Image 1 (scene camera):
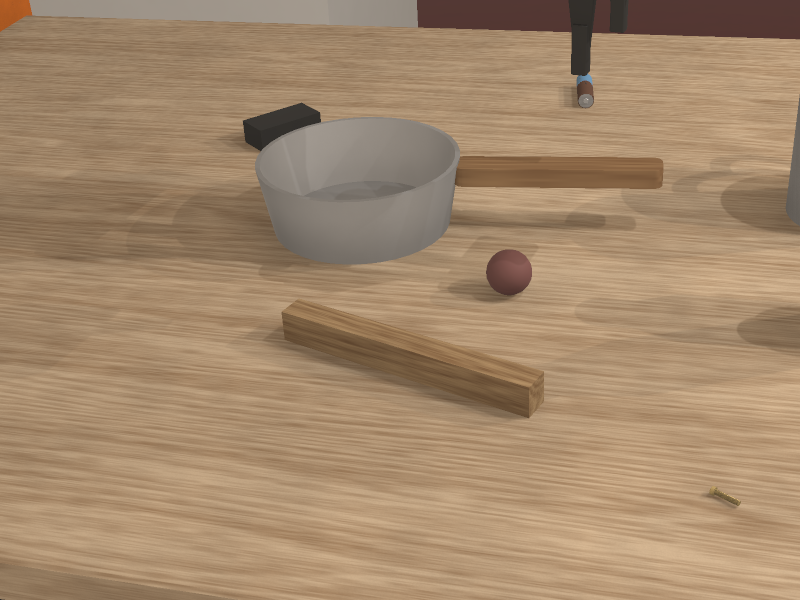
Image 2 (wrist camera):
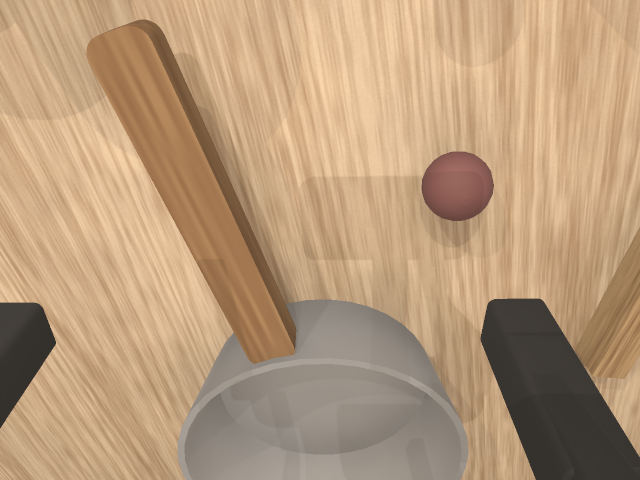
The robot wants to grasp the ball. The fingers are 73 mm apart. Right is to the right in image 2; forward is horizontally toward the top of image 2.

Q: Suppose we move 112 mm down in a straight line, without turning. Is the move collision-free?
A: No.
